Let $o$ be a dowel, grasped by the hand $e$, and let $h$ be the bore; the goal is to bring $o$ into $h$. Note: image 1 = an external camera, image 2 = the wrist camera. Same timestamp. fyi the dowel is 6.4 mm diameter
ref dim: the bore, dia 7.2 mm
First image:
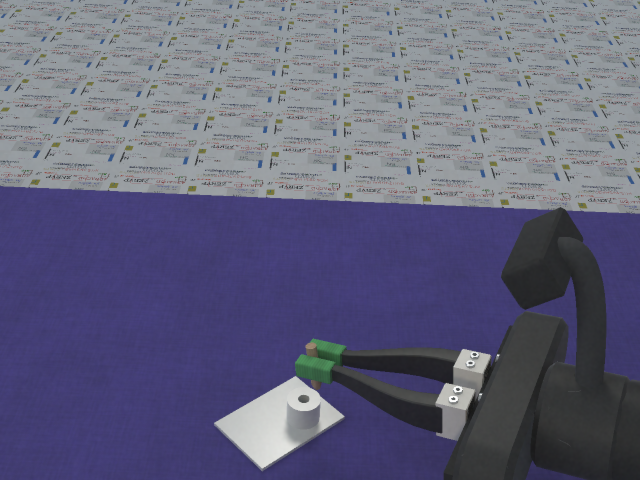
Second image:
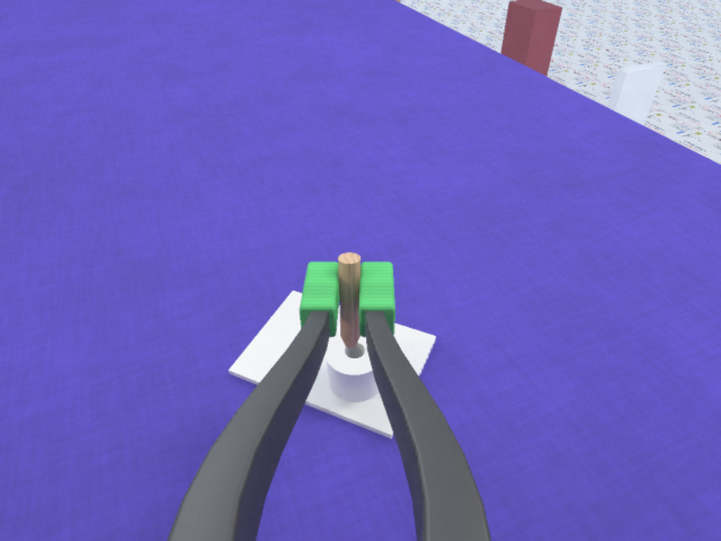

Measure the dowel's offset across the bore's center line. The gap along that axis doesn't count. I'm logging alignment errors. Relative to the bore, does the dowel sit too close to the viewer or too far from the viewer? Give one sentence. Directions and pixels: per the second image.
It sits too close to the viewer.
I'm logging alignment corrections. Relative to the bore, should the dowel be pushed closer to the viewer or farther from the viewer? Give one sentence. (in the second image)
It should be pushed farther from the viewer.
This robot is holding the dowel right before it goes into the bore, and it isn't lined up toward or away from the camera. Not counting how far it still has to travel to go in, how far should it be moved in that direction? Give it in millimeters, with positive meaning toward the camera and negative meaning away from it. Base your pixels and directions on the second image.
-9 mm
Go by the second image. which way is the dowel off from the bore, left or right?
left
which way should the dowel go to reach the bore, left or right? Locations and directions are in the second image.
right
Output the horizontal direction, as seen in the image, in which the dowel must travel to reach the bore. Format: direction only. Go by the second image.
right
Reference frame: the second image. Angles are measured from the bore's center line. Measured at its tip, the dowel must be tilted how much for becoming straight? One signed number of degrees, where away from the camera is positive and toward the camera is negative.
+10°
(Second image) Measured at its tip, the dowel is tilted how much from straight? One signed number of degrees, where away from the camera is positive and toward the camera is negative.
-10°
